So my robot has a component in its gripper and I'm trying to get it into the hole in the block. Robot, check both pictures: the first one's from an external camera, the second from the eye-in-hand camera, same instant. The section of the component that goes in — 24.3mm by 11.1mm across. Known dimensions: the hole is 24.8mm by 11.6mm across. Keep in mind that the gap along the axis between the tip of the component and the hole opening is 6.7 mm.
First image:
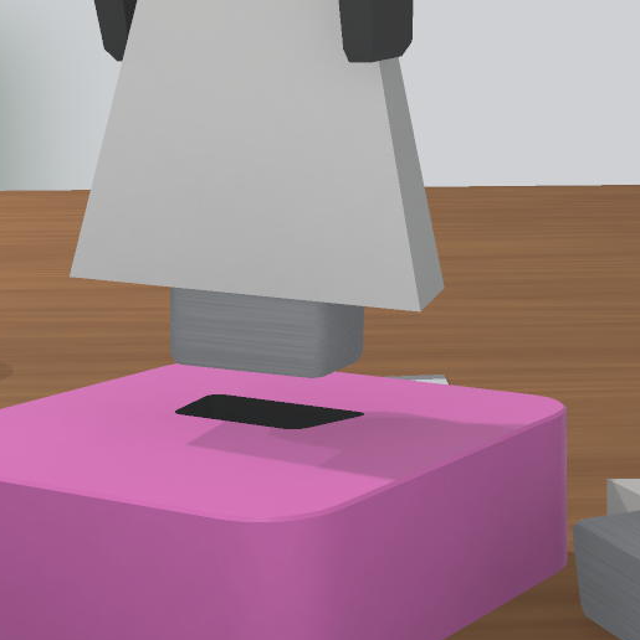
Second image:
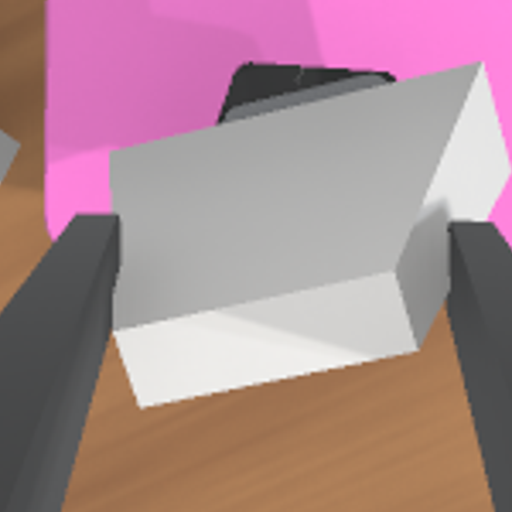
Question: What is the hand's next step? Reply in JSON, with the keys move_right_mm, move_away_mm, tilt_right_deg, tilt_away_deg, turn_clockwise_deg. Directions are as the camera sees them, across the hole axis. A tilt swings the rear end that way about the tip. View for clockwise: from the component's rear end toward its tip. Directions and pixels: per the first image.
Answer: {"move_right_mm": 0.1, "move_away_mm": 0.0, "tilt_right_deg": -3, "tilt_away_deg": 5, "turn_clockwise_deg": 20}
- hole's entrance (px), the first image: x=261, y=412
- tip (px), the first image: x=258, y=360
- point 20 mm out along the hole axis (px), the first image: x=255, y=254
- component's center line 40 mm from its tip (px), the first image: x=264, y=37
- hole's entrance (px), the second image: x=313, y=110
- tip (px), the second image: x=314, y=130
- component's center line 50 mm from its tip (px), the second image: x=265, y=333
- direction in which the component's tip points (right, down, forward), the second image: [0.11, -0.27, 0.95]
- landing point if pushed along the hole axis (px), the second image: x=314, y=110
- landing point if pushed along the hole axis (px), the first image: x=261, y=412
